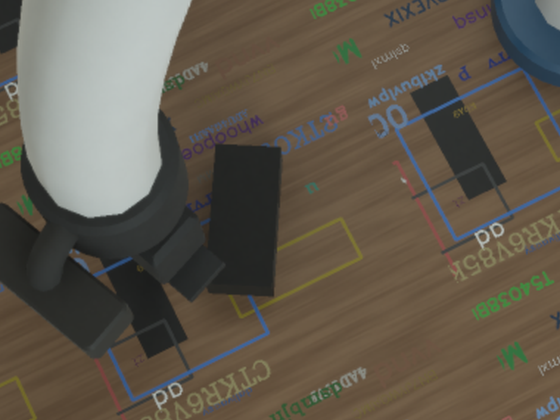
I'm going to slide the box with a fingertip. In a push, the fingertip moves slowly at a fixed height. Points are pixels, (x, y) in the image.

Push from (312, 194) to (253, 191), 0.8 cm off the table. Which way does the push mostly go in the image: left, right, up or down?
left

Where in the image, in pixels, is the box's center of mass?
(244, 220)

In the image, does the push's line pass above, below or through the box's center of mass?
Above it

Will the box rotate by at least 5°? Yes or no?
Yes
